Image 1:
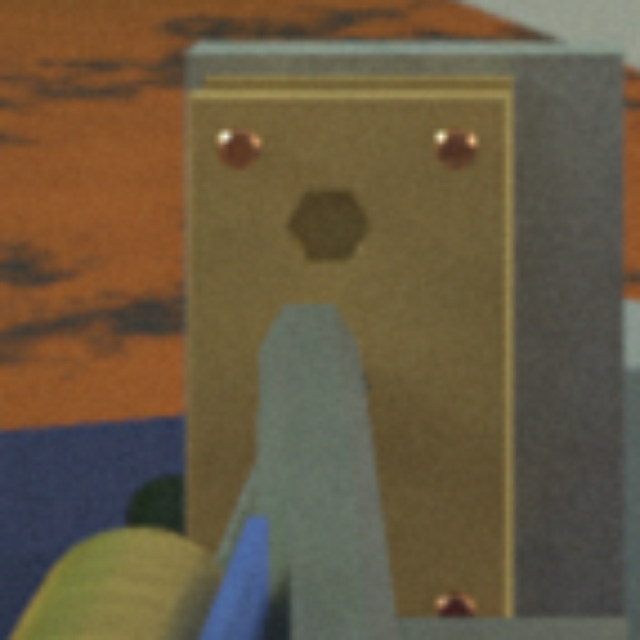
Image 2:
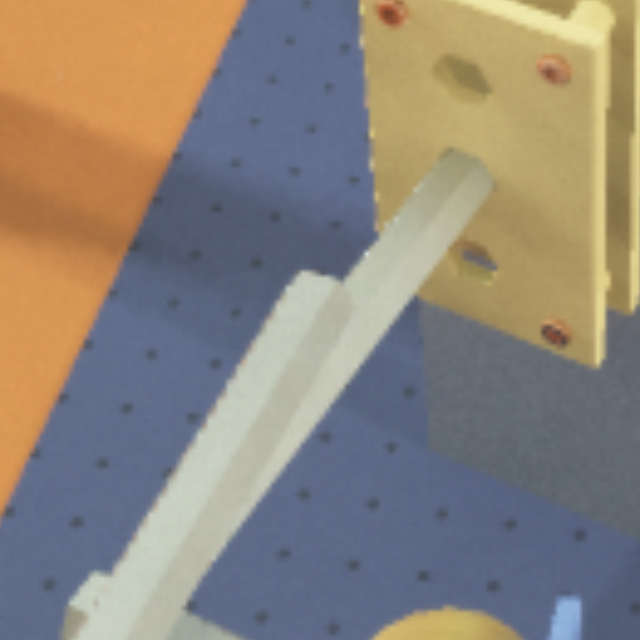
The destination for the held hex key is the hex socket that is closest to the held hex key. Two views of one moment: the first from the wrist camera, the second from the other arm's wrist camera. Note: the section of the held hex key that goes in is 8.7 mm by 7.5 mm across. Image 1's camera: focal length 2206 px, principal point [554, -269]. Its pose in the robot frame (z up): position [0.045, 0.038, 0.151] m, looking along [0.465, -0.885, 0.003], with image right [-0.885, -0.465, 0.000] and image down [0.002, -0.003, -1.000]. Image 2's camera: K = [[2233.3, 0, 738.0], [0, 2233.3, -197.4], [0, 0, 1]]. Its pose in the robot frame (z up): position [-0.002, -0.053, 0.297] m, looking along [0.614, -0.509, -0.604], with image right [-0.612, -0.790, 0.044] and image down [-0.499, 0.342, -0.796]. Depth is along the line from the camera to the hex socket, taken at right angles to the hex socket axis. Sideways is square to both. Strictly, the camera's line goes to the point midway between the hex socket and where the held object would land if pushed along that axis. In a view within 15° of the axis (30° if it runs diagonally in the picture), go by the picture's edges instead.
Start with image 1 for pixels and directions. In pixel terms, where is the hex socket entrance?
[328, 227]

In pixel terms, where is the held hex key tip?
[309, 344]

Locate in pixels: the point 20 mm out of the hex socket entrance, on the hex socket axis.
[306, 273]

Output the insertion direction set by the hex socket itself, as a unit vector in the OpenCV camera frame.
[0.00, 0.00, 1.00]

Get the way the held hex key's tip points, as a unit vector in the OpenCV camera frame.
[-0.13, 0.00, 0.99]

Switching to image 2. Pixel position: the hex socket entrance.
[462, 81]

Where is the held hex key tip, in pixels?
[323, 293]

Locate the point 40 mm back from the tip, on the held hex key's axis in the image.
[148, 588]

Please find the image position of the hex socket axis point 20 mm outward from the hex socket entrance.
[376, 187]

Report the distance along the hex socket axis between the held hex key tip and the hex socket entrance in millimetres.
34.4 mm

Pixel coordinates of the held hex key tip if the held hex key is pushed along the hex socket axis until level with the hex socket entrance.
[475, 102]

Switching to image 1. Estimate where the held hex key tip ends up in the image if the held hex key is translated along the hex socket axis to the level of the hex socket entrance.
[345, 254]

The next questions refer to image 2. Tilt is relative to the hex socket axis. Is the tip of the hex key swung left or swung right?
It's swung left.

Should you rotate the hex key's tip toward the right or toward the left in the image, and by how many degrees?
Toward the right, 7°

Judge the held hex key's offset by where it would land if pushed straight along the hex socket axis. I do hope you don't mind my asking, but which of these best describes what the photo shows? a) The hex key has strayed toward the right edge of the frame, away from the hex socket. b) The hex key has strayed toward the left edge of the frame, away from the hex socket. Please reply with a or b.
a

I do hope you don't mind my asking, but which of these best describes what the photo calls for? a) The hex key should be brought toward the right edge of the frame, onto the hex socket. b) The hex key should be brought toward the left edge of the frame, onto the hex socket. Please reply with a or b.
b

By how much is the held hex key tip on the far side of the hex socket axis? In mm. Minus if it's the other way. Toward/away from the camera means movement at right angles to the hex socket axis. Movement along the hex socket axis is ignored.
+1.6

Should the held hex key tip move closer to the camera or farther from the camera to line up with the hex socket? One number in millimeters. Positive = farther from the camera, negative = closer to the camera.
-1.6
